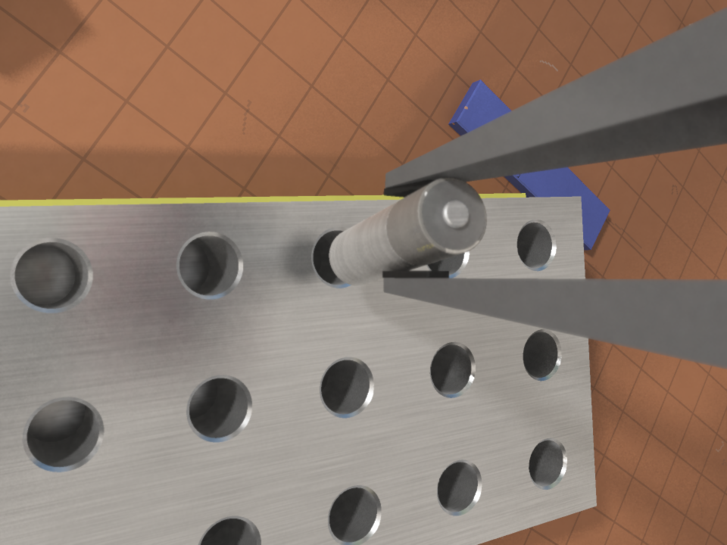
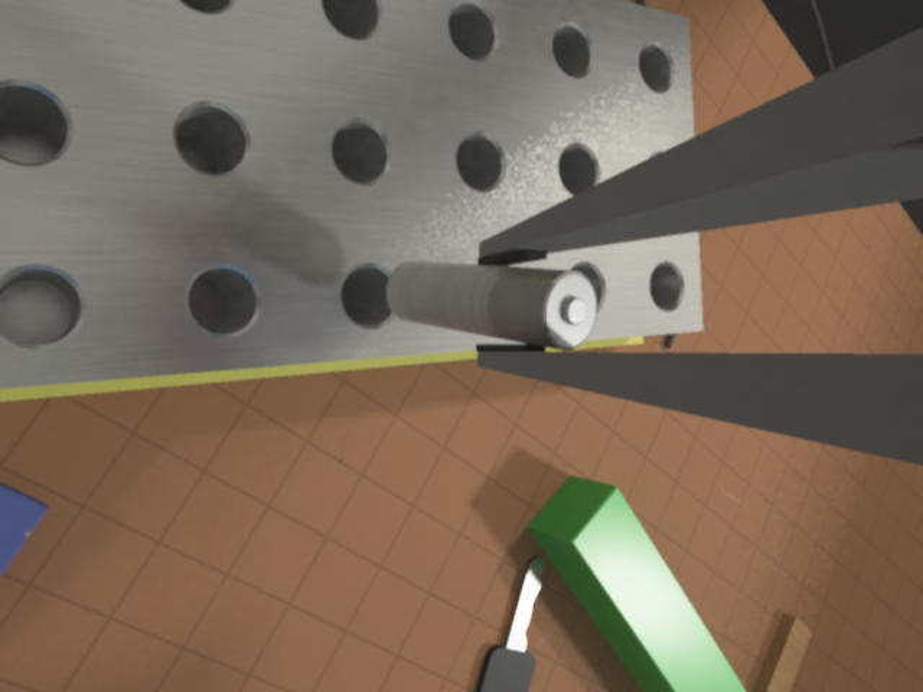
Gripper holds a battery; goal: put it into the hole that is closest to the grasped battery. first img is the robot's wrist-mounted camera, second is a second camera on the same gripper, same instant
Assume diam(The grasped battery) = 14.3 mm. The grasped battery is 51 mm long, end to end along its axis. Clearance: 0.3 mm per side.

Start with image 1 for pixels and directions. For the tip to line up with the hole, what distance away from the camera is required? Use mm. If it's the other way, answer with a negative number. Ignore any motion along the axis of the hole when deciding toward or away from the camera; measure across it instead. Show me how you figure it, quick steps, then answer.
Image 1: tip at (355, 257), hole at (339, 257)
Image 2: tip at (411, 291), hole at (370, 296)
Let g be the gap along the axis, d the offset away from image 1's camera, and s the offset downward in image 1
s ≈ 0.2 mm
In image 1 it looks 4.1 mm out along the axis: 0.45 g + 0.89 d = 4.1
In image 2 it looks 9.5 mm out along the axis: 0.43 g - 0.9 d + 0.1 s = 9.5
Solving: g = 15.4 mm, d = -3.2 mm
=> 3.2

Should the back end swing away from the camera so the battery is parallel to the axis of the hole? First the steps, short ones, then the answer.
Tip at (355, 257)
50 mm back along its center line: (454, 214)
If it were straight, that would be at (482, 251)
The difference has a component of 24.0 px towards the camera
At about 4.38 px/mm, that's 24.0 / 4.38 = 5.5 mm
Its back end leans asin(5.5 / 50) = 6° that way, so its tip points away from the camera
=> Yes

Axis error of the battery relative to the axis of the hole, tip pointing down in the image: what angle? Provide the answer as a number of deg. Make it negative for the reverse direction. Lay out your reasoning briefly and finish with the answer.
Tip at (355, 257)
50 mm back along its center line: (454, 214)
If it were straight, that would be at (482, 251)
The difference has a component of 37.6 px up in the image
At about 5.45 px/mm, that's 37.6 / 5.45 = 6.9 mm
Its back end leans asin(6.9 / 50) = 8° that way, so its tip points down in the image
=> 8
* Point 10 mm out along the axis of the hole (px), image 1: (356, 256)
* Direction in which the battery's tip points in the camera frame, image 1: [-0.37, 0.13, 0.92]
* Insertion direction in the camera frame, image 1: [-0.48, 0.00, 0.87]
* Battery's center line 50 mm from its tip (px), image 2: (571, 311)
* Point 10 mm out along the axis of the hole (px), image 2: (388, 293)
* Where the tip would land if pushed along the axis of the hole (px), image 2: (382, 295)
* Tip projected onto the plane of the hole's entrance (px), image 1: (328, 258)
